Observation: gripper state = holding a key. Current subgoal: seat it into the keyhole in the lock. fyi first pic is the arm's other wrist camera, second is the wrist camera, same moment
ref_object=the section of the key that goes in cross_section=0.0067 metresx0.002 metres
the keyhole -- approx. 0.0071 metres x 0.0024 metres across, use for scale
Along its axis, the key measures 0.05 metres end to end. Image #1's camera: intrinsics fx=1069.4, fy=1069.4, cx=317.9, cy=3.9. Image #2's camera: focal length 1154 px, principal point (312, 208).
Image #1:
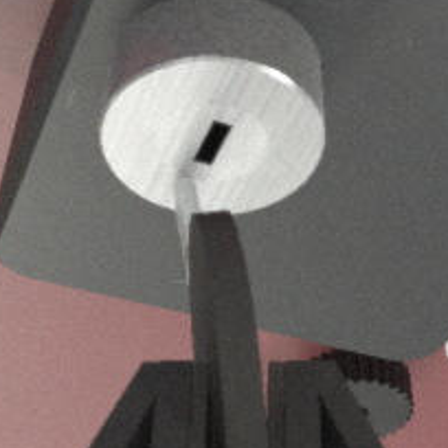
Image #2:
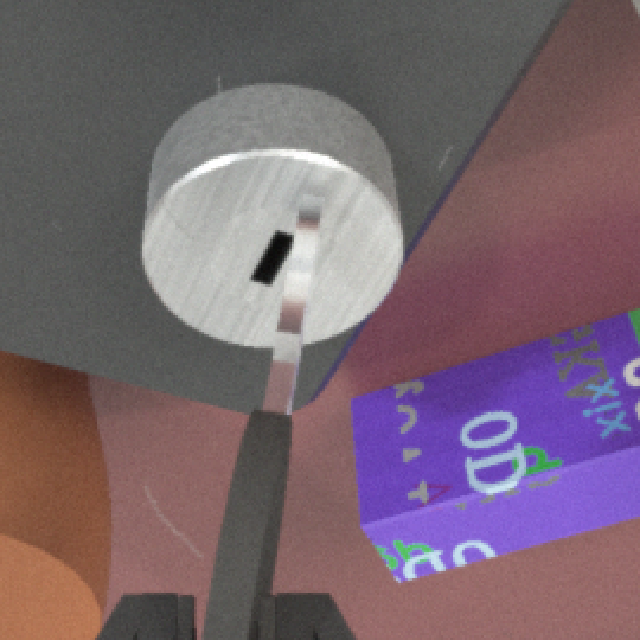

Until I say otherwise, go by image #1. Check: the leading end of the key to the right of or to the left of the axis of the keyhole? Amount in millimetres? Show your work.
Tip at (182, 193), keyhole at (212, 143)
Gap along the axis ≈ 0.7 mm
Pushed straight in, it lands at (183, 188)
Its miss has a component of 26.1 px to the left
Scale that way ≈ 8.68 px/mm
Offset = 26.1 / 8.68 = 3.0 mm
Answer: Left, 3.0 mm
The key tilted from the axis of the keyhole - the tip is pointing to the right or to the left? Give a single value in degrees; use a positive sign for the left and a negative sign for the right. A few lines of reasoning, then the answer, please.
Tip at (182, 193)
30 mm back along its center line: (215, 337)
If it were straight, that would be at (162, 432)
The difference has a component of 45.3 px to the right
At about 10.77 px/mm, that's 45.3 / 10.77 = 4.2 mm
Its rear end leans asin(4.2 / 30) = 8° that way, so its tip points to the left
Answer: +8
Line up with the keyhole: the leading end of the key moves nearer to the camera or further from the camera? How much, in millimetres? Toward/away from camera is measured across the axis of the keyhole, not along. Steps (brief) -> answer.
Image #1: tip at (182, 193), keyhole at (212, 143)
Image #2: tip at (313, 201), keyhole at (273, 258)
Let g be the gap along the axis, d the offset away from image #1's camera, and s the offset to the right in image #1
s ≈ -3.0 mm
In image #1 it looks 6.0 mm out along the axis: 0.72 g + 0.69 d + 0.01 s = 6.0
In image #2 it looks -5.3 mm out along the axis: 0.66 g - 0.75 d - 0.08 s = -5.3
Solving: g = 0.7 mm, d = 8.0 mm
Answer: Nearer, 8.0 mm
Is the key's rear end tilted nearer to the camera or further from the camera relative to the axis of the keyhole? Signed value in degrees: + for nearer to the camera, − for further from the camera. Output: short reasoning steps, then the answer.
If it were straight, the key would be seen about 49° from end-on
It's seen about 26° from end-on
Its rear end leans 49 - 26 = 23° nearer to the camera, so its tip points further from the camera
Answer: +23
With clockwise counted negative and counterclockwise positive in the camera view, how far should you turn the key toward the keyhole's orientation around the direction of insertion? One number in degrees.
-21°
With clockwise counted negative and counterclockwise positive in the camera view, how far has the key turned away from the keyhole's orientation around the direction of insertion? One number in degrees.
+21°
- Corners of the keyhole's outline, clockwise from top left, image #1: (213, 119), (233, 125), (211, 165), (192, 160)
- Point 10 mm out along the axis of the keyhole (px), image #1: (208, 211)
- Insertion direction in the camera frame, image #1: [-0.04, -0.62, 0.78]
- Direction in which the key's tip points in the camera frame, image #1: [-0.22, -0.27, 0.94]
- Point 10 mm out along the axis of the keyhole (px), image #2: (274, 330)
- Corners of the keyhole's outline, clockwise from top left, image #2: (276, 229), (298, 236), (270, 286), (248, 279)
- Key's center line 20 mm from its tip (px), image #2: (278, 402)
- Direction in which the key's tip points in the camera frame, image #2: [0.15, -0.86, 0.48]
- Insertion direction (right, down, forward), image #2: [-0.04, -0.62, 0.78]
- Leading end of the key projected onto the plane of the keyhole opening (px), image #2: (313, 196)
